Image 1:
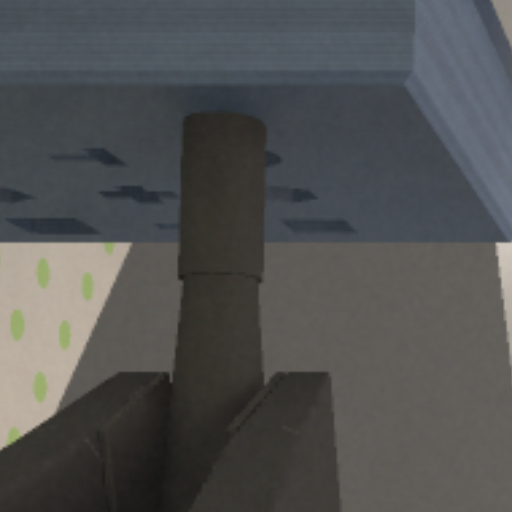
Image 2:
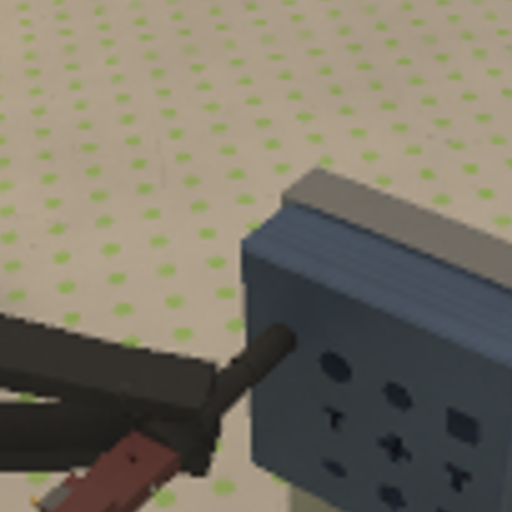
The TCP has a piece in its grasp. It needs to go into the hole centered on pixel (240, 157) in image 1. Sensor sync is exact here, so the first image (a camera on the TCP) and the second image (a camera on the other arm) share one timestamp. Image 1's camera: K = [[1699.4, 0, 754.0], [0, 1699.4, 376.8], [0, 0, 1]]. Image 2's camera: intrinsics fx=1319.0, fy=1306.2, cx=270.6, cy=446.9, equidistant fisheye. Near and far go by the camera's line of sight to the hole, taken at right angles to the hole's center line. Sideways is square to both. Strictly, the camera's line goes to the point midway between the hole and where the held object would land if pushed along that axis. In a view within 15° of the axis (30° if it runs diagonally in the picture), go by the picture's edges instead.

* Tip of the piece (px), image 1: [224, 122]
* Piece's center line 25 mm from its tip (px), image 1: [218, 391]
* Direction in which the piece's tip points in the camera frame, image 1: [-0.02, -0.99, 0.12]
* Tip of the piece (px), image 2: [284, 335]
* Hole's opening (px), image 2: [335, 367]
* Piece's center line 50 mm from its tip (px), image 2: [132, 472]
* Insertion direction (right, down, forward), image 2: [0.60, -0.59, 0.55]
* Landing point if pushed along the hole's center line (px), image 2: [284, 335]
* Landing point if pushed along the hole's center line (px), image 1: [224, 120]
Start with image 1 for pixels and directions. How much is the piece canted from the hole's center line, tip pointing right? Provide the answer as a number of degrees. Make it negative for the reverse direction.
-1
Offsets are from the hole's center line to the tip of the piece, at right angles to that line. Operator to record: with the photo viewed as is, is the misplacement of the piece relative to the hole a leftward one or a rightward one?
Leftward
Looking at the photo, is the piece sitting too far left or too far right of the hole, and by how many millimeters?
Too far left, 1.5 mm
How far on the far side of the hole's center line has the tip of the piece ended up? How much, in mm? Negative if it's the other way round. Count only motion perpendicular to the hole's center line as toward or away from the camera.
-13.3
